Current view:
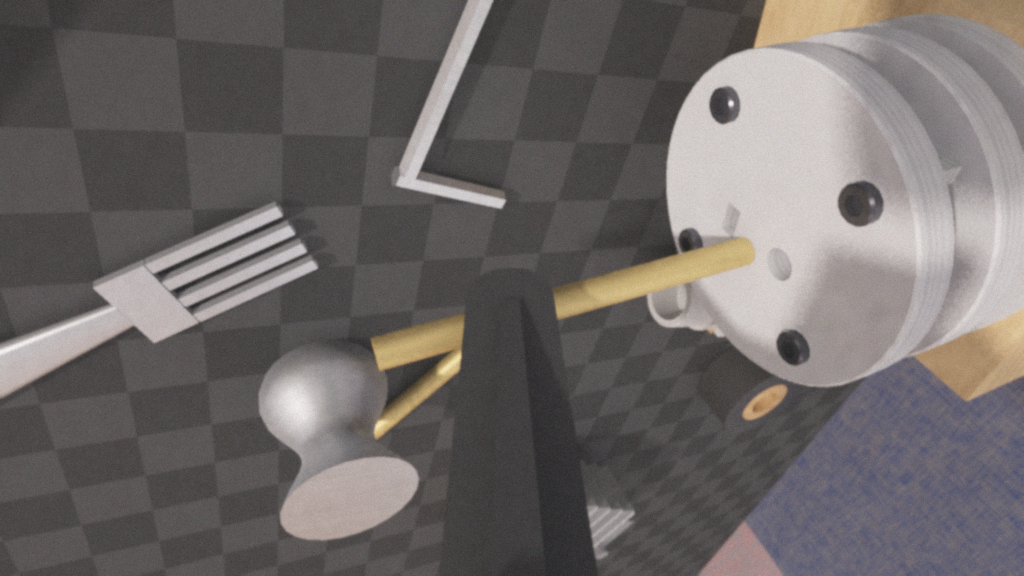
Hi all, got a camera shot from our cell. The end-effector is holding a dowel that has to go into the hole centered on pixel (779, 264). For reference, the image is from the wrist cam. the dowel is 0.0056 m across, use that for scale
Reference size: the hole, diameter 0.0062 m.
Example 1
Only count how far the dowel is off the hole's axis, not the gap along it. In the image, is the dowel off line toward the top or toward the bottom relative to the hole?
Toward the top
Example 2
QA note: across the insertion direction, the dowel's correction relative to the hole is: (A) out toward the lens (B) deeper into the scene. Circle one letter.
A
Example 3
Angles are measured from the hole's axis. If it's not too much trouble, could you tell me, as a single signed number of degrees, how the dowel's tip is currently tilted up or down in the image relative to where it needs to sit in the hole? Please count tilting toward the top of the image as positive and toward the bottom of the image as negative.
-2.0°
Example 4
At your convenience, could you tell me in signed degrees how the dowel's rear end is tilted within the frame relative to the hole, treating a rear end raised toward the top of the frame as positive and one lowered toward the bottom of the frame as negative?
+2.0°
